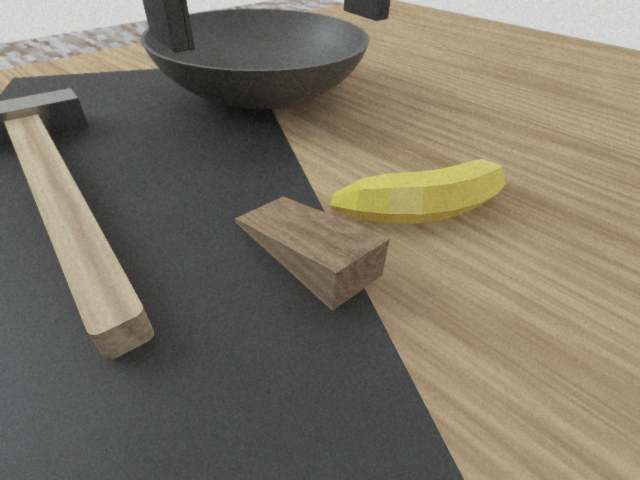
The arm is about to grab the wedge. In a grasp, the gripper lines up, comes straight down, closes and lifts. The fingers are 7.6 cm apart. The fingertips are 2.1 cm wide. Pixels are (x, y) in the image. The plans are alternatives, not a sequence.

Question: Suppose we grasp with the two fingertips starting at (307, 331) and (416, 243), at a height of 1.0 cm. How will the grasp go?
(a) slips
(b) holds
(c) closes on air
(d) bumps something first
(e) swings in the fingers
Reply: b

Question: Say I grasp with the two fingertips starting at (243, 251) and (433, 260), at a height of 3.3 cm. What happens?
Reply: The fingers miss it, and close on air.

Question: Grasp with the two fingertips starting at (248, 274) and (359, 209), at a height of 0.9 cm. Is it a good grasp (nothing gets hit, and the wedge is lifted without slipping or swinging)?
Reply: No.

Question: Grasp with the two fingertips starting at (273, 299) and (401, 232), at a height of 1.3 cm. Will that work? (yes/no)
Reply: yes
